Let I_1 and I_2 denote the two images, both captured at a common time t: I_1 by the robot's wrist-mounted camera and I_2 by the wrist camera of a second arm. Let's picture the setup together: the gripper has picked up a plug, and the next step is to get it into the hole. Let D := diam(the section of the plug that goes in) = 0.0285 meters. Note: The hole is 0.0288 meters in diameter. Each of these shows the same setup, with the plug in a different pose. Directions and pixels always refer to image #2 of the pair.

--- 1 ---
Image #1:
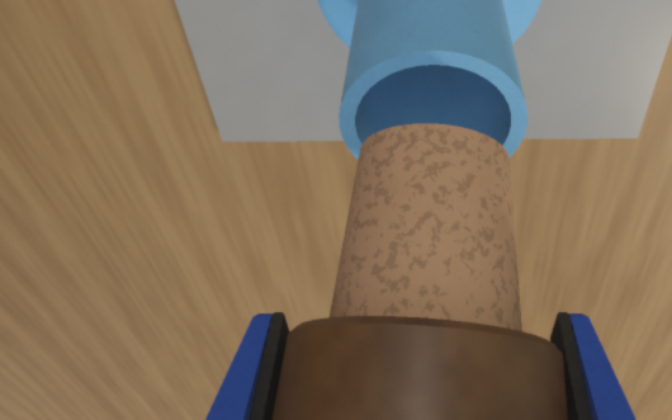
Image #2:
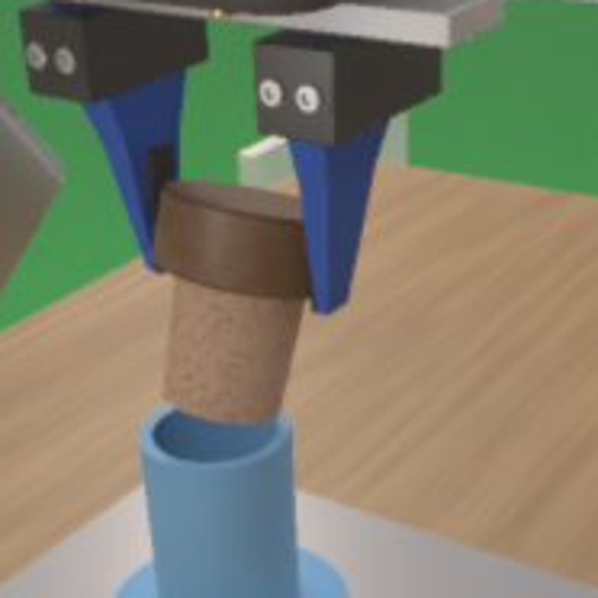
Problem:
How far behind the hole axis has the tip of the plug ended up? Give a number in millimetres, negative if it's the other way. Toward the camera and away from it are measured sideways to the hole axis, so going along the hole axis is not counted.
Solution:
2.5

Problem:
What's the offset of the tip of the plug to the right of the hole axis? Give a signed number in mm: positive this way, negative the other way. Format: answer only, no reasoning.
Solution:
2.0

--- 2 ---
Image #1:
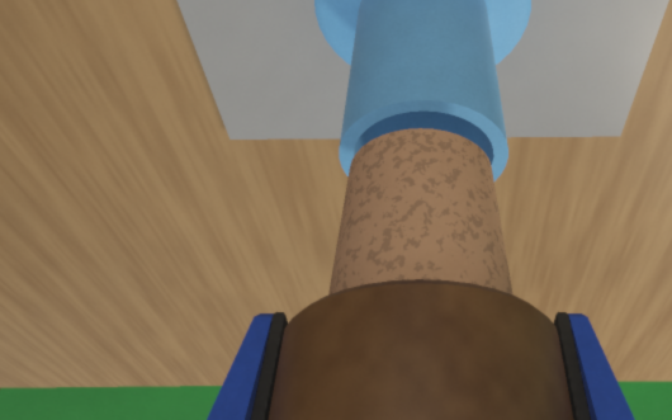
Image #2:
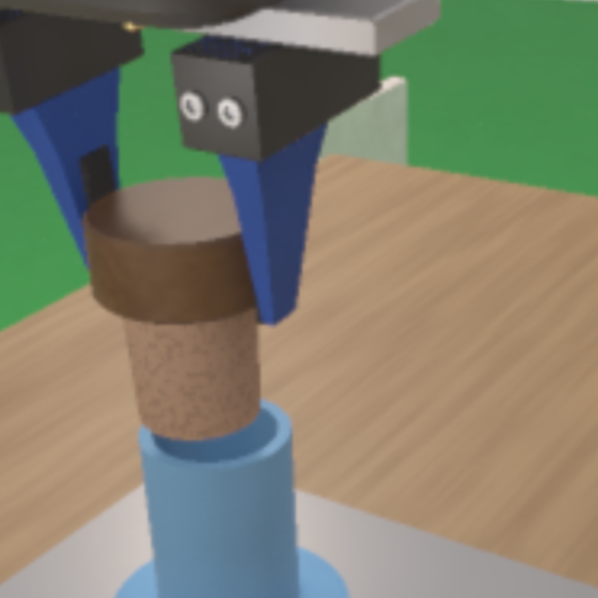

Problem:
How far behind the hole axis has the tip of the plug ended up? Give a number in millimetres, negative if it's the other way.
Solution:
-4.4

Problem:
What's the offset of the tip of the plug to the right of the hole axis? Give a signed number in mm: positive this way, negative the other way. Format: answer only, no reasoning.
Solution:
-3.0
